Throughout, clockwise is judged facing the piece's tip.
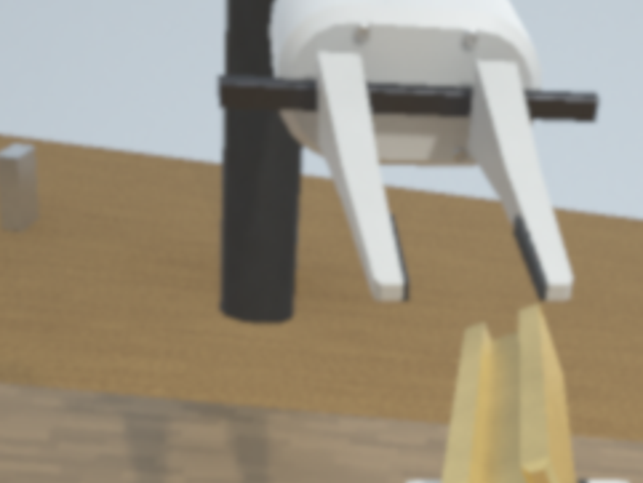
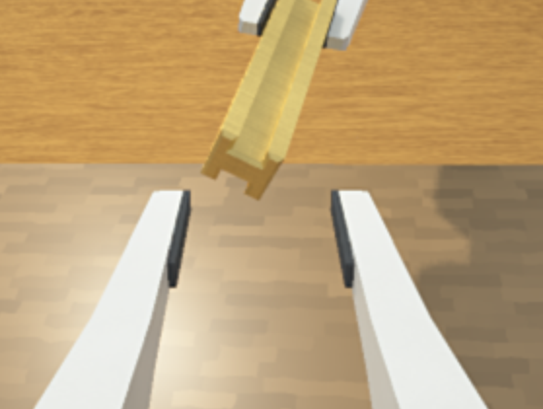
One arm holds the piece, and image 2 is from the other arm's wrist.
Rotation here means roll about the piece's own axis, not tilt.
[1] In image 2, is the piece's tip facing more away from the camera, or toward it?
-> Toward
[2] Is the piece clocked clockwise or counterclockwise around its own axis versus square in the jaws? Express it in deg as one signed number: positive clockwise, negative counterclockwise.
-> 19
